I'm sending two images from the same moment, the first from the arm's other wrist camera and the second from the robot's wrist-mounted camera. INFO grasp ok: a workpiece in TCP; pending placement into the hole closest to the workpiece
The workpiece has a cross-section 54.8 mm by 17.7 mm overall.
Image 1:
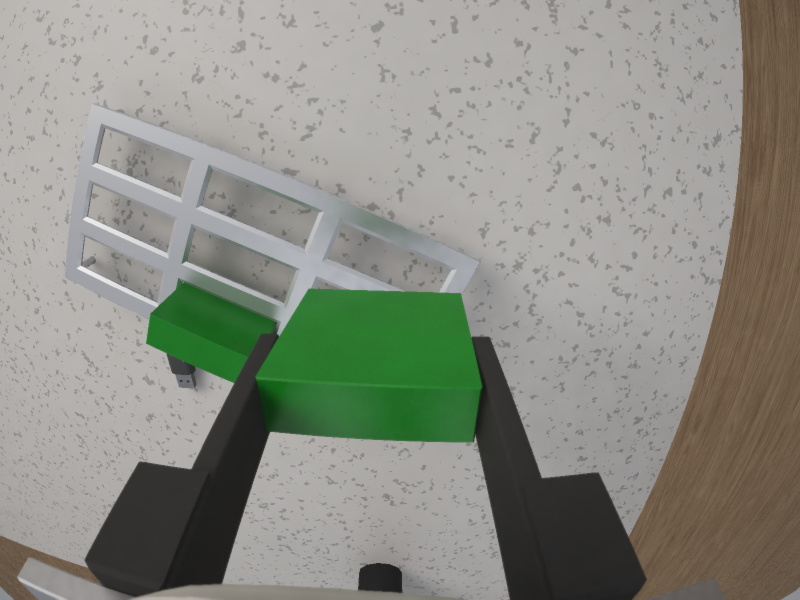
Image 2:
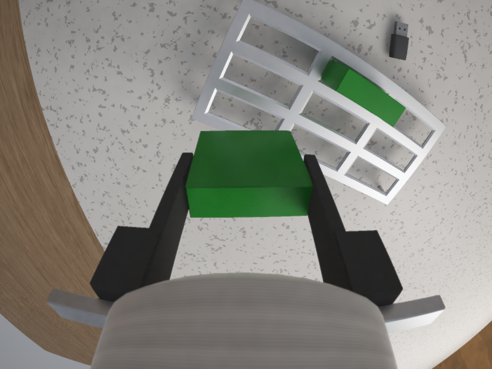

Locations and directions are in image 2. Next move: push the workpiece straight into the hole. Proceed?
Not yet. Swing the workpiece's tail end 3° left, pivoting on its leading end. Roll it 24° clockwise, as seen from its tail end. Shift the workpiece 1.5 mm left. Then guide it straight in.
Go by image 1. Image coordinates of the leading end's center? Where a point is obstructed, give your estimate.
(383, 312)
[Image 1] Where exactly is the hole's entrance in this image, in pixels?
(389, 265)
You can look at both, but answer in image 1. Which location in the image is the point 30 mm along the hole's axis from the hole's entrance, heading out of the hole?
(388, 289)
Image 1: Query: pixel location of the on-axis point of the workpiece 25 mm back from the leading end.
(378, 346)
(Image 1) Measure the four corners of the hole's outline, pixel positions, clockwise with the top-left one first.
(342, 223), (451, 271), (433, 304), (327, 259)
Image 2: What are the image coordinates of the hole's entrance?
(244, 115)
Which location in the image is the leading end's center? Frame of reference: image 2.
(245, 142)
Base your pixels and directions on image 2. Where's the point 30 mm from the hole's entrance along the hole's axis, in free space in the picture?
(243, 129)
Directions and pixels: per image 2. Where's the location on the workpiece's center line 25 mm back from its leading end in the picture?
(246, 163)
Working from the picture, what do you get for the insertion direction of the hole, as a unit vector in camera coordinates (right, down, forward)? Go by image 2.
[0.02, -0.56, 0.83]
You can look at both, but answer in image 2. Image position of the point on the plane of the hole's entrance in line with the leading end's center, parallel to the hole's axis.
(246, 115)
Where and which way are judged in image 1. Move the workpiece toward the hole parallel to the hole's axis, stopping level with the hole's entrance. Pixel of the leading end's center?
(386, 264)
